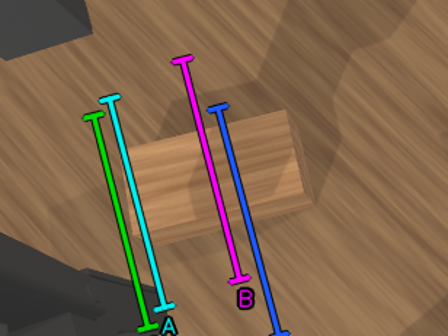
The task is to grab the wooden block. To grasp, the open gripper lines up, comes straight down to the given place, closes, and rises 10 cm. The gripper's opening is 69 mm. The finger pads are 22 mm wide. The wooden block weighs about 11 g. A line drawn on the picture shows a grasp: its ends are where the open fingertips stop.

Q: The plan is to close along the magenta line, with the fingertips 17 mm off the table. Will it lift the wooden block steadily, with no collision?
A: No
